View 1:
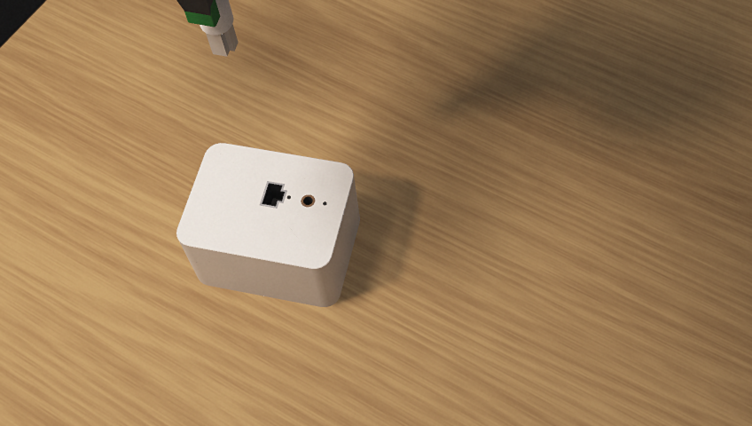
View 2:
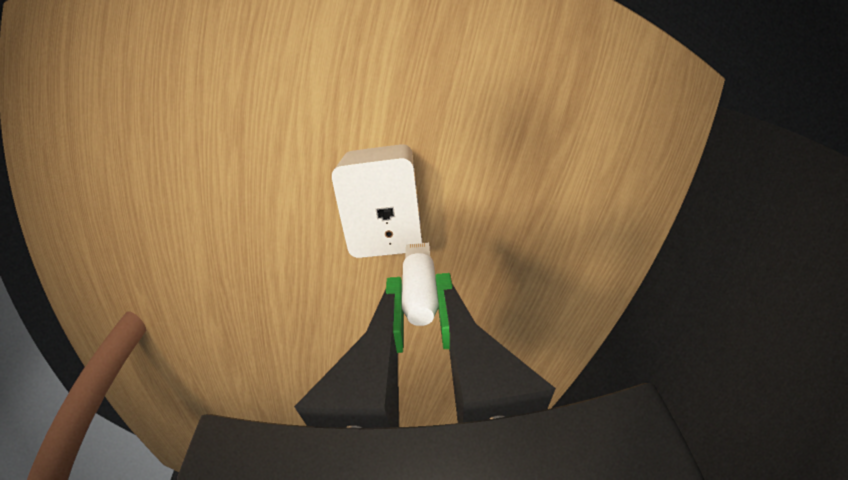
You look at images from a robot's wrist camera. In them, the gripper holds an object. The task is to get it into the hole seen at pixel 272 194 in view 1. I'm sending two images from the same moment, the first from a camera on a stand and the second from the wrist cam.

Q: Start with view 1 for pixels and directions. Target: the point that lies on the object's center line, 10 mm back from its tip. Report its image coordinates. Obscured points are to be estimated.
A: (219, 30)
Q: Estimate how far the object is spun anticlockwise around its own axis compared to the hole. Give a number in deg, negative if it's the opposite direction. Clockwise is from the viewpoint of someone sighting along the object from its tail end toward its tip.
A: -1.7
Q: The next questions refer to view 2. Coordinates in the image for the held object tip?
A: (417, 248)
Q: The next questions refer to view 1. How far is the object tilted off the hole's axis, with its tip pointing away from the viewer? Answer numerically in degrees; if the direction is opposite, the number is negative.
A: 0.2
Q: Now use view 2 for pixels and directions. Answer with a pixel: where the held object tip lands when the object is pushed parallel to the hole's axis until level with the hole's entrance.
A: (414, 190)
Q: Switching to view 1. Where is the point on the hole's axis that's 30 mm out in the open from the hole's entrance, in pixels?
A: (262, 162)
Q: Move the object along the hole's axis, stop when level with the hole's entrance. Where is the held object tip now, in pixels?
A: (256, 149)
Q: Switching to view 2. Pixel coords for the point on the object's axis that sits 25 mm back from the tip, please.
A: (418, 277)
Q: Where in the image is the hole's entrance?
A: (385, 212)
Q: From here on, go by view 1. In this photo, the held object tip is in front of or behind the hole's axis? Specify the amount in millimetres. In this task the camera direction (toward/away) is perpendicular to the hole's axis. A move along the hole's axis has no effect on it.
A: behind, 28.4 mm
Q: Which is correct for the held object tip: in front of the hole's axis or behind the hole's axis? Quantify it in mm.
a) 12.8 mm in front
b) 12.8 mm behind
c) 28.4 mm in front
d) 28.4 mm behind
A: d
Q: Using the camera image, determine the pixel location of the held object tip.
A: (224, 45)
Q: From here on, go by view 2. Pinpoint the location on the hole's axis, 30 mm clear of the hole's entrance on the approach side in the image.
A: (382, 231)
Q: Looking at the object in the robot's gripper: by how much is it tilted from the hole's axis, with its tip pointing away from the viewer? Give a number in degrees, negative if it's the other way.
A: 0.4
